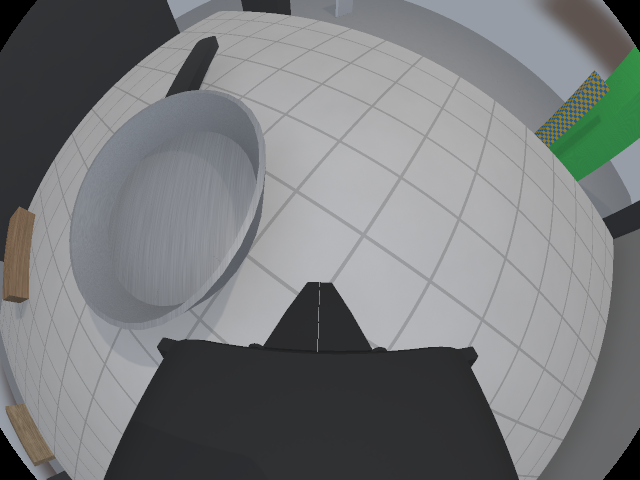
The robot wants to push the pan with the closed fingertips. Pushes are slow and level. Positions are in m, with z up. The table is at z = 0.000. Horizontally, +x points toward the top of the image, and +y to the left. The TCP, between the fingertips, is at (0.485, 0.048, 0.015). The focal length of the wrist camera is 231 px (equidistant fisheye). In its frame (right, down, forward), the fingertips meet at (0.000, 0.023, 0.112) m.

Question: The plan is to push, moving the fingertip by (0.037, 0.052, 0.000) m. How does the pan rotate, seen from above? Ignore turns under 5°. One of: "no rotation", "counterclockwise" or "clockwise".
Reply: no rotation

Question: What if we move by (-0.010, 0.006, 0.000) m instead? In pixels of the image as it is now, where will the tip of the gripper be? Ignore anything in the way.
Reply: (306, 307)

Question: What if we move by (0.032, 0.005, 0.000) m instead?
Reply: (309, 226)
